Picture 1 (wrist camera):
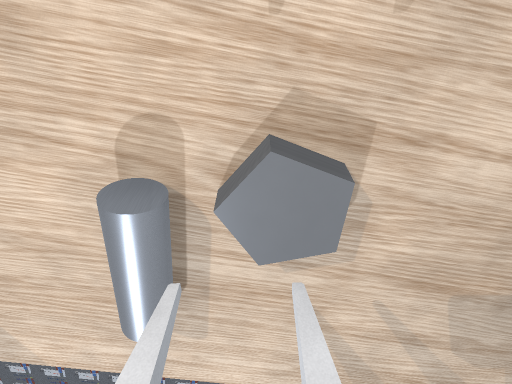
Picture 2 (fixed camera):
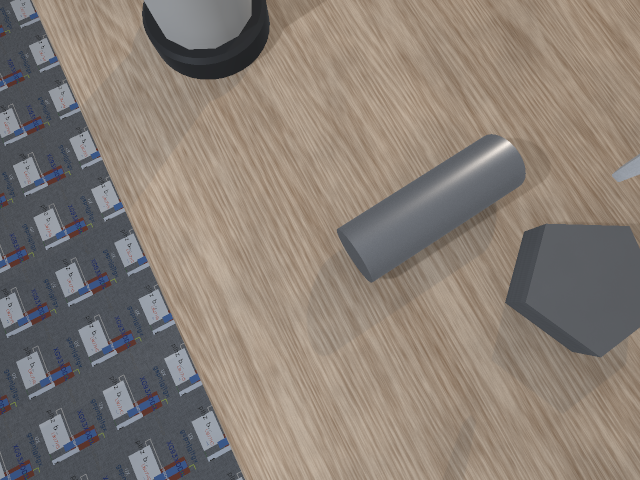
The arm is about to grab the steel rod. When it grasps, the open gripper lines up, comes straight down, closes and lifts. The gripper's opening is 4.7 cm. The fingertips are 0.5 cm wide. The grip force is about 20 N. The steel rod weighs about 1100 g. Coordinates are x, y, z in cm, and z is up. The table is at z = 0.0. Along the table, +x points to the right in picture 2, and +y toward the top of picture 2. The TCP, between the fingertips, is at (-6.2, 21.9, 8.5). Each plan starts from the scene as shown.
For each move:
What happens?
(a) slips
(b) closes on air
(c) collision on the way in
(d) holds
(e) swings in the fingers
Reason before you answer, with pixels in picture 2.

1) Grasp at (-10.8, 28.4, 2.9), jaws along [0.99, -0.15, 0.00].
Open fingertips: (452, 133) and (526, 143)
Their height above the table: 2.9 cm
Way in: clear.
The fingers overlap it by 0.8 cm from their tips.
They meet a corner or a slope.
That's too steep for friction to hold.
Answer: a

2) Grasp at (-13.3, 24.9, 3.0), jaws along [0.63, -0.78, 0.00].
Open fingertips: (427, 162) and (479, 219)
Their height above the table: 3.0 cm
Way in: clear.
The fingers overlap it by 0.9 cm from their tips.
They meet a corner or a slope.
That's too steep for friction to hold.
Answer: a
